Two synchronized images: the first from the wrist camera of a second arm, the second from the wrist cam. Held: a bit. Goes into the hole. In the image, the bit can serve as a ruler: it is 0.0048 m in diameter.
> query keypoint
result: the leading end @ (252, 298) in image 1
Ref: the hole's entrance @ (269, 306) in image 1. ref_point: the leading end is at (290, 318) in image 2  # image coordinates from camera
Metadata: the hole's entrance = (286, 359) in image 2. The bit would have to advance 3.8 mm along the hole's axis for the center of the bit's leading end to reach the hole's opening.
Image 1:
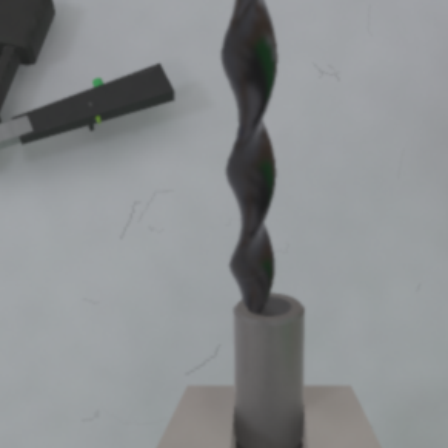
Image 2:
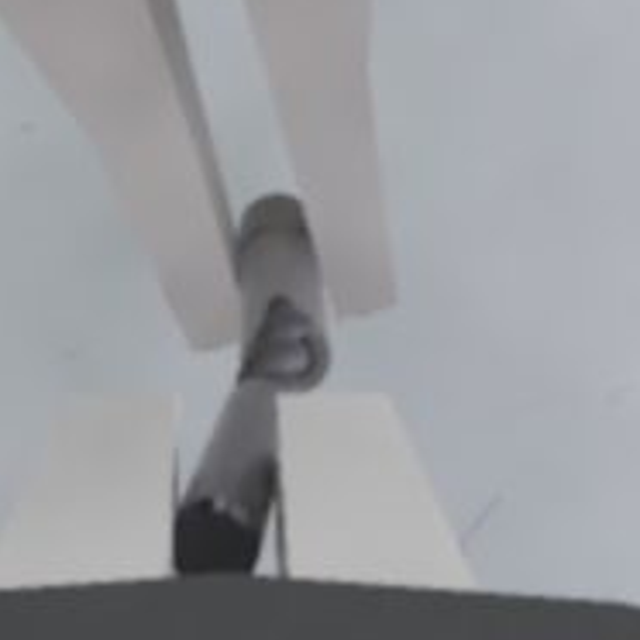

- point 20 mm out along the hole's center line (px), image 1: (269, 137)
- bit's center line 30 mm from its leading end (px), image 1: (249, 44)
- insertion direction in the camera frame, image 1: [0.00, 0.95, 0.31]
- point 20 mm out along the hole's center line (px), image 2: (294, 496)
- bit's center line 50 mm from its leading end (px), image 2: (239, 469)
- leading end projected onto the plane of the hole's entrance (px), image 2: (288, 296)
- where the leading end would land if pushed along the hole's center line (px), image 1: (252, 331)
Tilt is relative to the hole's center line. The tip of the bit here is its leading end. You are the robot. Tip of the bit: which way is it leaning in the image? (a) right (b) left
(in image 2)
a
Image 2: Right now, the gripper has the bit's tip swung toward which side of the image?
Right
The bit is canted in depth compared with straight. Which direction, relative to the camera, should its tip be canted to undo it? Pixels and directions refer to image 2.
Toward the camera
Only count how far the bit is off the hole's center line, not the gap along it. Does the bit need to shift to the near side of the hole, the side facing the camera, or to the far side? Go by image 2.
far
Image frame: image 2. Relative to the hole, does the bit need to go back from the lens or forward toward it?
Back from the lens, 6.4 mm.
